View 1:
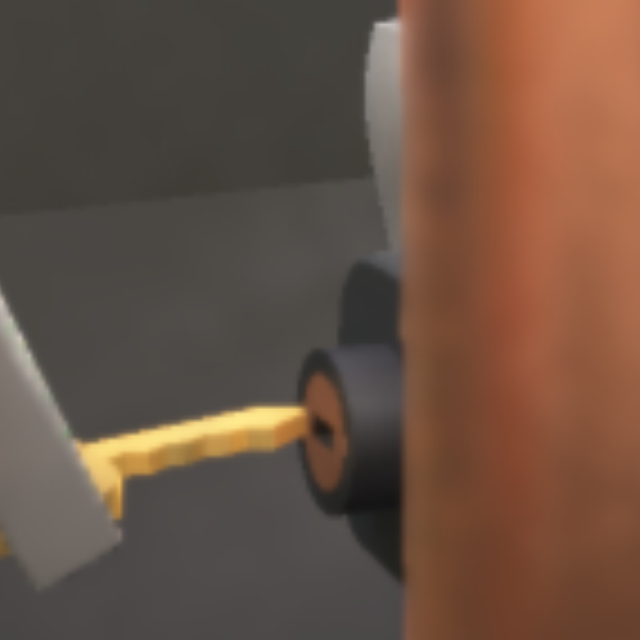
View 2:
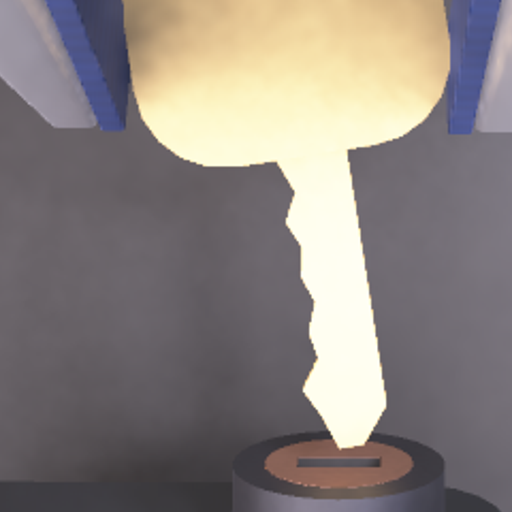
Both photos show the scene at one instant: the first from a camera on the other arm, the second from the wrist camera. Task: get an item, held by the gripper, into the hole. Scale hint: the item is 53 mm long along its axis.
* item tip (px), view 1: [302, 420]
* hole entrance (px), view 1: [323, 432]
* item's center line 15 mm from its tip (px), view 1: [180, 447]
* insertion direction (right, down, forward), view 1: [0.94, -0.04, 0.33]
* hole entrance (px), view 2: [339, 462]
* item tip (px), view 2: [351, 443]
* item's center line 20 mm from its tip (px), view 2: [316, 214]
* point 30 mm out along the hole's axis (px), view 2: [343, 120]
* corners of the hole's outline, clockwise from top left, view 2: [298, 457], [380, 457], [380, 467], [296, 467]
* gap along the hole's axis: 0.0021 m
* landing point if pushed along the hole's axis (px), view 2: [351, 467]
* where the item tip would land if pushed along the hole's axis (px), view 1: [320, 418]

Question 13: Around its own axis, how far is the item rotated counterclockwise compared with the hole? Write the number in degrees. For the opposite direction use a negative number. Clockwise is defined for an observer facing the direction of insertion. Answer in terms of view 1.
0

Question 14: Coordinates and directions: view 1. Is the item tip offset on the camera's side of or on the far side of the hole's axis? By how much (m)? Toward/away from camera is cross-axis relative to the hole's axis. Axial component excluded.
0.0007 m to the far side

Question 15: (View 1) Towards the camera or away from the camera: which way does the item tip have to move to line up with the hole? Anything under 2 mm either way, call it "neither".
neither

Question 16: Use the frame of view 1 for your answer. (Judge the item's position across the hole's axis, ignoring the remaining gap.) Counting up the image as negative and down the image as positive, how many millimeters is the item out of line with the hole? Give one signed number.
-1.5 mm

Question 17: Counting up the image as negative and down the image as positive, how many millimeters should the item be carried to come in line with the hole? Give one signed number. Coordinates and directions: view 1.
+1.5 mm

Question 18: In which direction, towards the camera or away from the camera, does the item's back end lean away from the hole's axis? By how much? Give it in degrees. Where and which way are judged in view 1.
8° towards

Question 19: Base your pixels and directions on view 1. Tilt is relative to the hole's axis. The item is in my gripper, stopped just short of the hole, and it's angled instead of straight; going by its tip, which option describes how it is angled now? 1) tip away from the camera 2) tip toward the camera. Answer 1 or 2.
1

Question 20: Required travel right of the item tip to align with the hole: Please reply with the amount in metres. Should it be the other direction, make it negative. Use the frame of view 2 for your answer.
-0.0011

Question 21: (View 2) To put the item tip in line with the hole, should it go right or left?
left

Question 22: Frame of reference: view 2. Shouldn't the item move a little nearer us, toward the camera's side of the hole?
No

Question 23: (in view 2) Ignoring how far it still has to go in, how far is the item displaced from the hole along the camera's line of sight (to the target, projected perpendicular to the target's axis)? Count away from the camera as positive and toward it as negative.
-1.3 mm
